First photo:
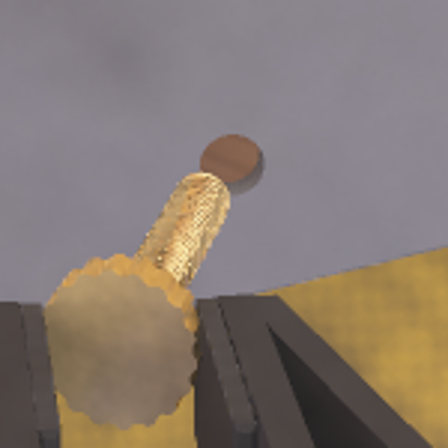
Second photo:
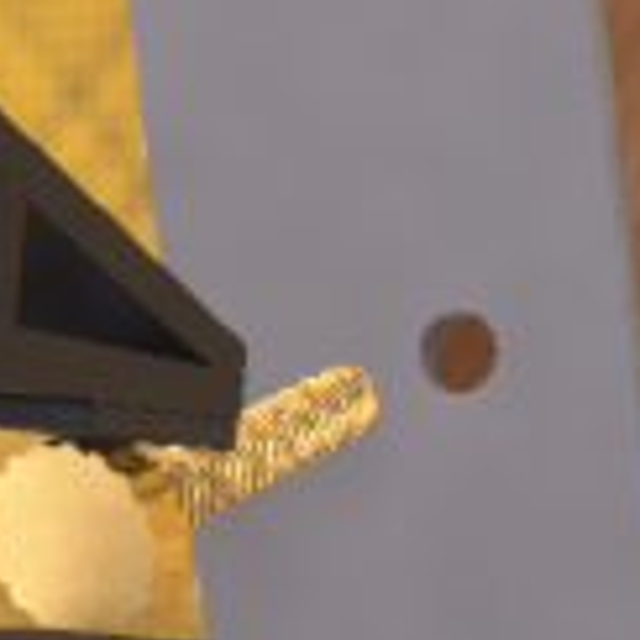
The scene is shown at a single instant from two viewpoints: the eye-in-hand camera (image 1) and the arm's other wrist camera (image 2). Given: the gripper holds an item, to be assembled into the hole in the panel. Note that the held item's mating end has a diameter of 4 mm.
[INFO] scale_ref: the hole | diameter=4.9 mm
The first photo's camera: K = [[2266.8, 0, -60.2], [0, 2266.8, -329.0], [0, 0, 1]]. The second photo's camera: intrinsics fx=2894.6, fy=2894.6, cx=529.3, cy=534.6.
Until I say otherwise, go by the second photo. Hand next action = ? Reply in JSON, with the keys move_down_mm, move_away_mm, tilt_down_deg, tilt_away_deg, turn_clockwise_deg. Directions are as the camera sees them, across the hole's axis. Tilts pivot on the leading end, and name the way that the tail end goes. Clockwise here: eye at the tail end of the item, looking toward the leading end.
{"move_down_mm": -3.9, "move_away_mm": -1.6, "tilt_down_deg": -19, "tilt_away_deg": -3, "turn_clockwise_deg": 0}
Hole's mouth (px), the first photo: [231, 165]
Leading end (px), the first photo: [203, 198]
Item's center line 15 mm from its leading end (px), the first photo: [160, 273]
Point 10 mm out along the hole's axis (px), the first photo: [253, 222]
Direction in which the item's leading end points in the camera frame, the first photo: [0.29, -0.10, 0.95]
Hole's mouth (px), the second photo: [457, 352]
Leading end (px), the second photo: [349, 399]
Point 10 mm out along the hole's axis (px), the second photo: [395, 336]
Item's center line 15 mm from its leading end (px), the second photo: [209, 470]
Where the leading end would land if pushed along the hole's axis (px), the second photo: [417, 412]
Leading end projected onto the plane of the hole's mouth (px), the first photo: [183, 139]
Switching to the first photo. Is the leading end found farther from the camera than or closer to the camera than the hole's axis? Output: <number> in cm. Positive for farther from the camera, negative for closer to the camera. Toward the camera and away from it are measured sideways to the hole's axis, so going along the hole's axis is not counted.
-0.3
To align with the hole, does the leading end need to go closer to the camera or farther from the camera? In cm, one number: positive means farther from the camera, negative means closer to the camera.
0.3
